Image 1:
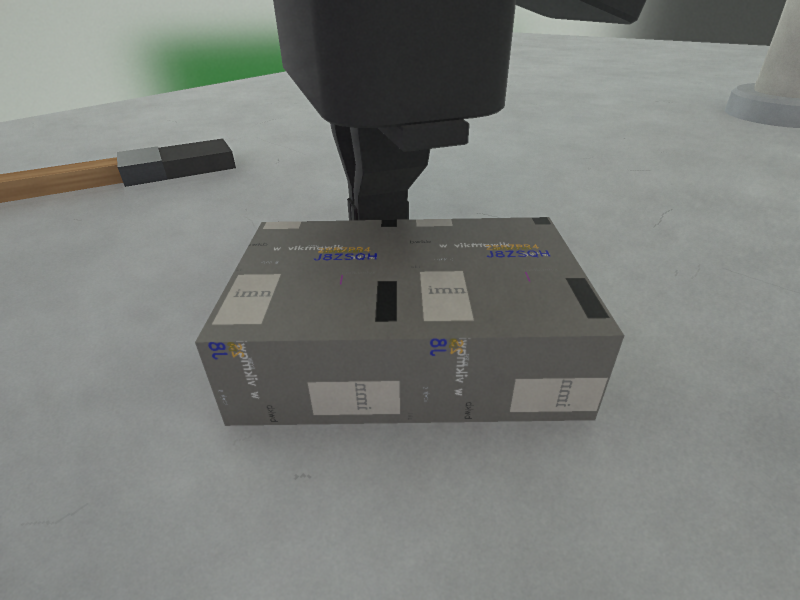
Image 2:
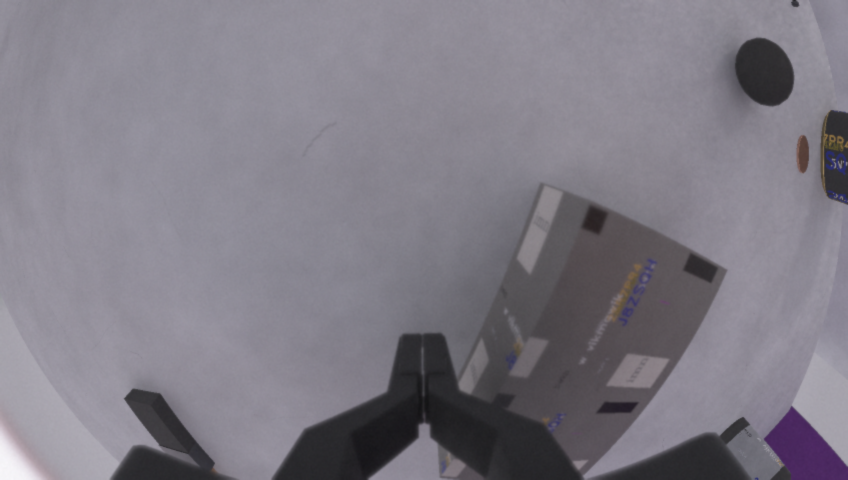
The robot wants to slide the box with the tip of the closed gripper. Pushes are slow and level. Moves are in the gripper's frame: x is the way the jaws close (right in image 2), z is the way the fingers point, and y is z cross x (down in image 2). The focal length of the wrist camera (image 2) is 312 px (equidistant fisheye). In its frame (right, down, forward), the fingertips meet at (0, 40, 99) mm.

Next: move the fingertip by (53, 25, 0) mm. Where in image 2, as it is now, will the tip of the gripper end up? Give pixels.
(554, 397)

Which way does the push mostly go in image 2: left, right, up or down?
right

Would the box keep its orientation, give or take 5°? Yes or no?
No

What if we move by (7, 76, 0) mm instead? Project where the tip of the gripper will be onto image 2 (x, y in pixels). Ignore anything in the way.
(439, 472)
